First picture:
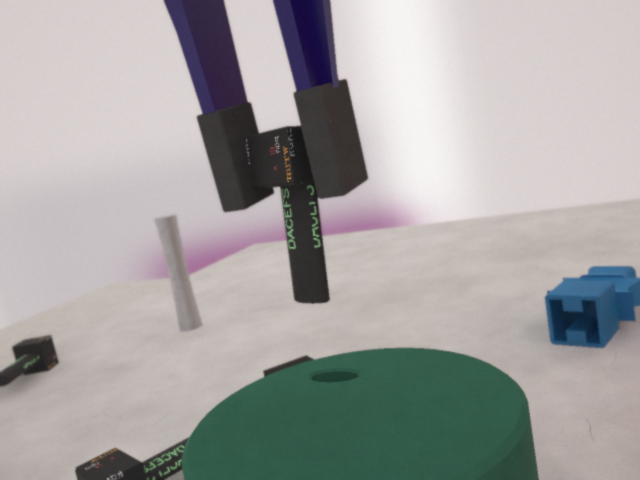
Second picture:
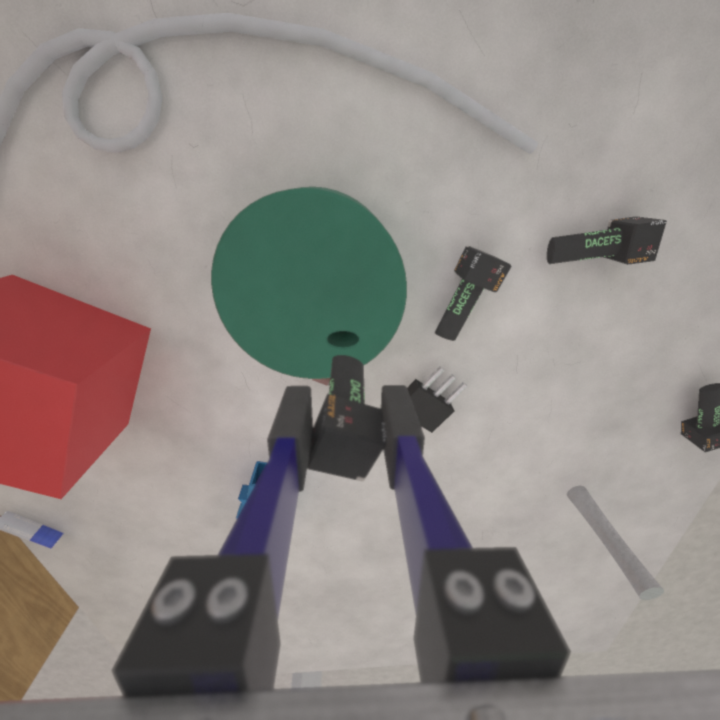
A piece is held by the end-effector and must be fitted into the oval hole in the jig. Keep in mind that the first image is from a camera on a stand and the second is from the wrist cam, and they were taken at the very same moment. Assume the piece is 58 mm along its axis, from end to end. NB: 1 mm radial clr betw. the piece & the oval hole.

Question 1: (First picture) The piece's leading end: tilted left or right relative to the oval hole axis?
left
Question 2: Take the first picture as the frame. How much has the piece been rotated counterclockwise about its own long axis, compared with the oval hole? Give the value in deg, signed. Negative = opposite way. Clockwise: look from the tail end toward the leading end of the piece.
-20
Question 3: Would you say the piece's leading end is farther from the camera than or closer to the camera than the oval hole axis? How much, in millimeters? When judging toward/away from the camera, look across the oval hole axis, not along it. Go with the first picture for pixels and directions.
farther, 1 mm
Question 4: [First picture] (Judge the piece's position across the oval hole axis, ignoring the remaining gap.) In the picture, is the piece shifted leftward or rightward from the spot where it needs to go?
It's shifted leftward.
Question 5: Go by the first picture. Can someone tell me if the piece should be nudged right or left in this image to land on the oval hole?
It should be nudged right.
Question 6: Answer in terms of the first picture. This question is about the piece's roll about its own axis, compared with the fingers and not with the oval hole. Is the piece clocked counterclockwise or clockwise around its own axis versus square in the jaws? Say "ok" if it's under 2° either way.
clockwise
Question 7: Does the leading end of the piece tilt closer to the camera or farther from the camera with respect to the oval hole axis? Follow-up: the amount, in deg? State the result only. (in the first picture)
closer, 4°
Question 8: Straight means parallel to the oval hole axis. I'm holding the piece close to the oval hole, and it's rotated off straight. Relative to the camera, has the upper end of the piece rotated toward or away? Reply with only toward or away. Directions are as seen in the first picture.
away
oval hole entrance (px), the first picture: (334, 374)
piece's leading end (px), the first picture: (311, 301)
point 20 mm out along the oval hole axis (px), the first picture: (323, 320)
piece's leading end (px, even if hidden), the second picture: (348, 362)
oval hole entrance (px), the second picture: (343, 339)
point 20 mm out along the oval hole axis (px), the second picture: (342, 356)
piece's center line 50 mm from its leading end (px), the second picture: (345, 440)
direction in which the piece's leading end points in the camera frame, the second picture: [-0.01, -0.56, 0.83]
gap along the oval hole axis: 27 mm
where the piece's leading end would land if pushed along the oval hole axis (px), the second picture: (347, 338)
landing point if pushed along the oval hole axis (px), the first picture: (326, 375)
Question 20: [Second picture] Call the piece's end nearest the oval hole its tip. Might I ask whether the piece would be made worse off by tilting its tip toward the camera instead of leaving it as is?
Yes
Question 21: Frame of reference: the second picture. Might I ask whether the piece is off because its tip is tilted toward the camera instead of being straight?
Yes
